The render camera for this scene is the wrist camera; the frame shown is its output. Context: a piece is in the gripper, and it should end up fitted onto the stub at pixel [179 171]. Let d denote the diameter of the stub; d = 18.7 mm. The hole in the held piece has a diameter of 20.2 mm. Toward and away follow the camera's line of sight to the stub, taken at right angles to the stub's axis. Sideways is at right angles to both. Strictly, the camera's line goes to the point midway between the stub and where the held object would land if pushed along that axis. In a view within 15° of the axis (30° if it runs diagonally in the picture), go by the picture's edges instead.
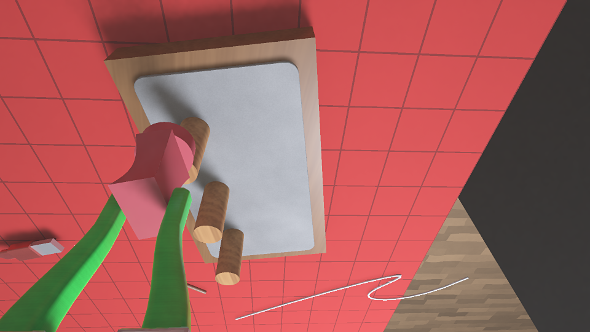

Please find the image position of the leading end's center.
[168, 145]
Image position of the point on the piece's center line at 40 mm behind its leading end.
[150, 198]
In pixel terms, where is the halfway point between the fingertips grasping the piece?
[154, 192]
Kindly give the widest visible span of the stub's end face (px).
36 px
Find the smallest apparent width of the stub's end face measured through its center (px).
25 px
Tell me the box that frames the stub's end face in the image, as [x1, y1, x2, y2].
[161, 158, 197, 184]
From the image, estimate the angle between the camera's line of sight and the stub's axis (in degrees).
44 degrees
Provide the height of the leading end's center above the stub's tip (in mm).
5.3 mm
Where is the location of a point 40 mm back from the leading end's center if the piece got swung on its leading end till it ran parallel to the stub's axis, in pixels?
[140, 207]
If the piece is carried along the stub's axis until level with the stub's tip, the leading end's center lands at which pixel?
[171, 138]
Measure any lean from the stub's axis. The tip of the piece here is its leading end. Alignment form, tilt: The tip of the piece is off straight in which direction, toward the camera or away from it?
The tip is off straight by 9° away from the camera.
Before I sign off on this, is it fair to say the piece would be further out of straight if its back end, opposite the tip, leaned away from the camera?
No
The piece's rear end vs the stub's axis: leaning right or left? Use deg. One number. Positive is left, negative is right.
-3
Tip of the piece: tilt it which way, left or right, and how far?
3° to the right
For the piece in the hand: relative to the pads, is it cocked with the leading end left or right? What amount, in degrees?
left, 6 degrees
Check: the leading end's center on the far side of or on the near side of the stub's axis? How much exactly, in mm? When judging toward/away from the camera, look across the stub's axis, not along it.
near side, 19.5 mm
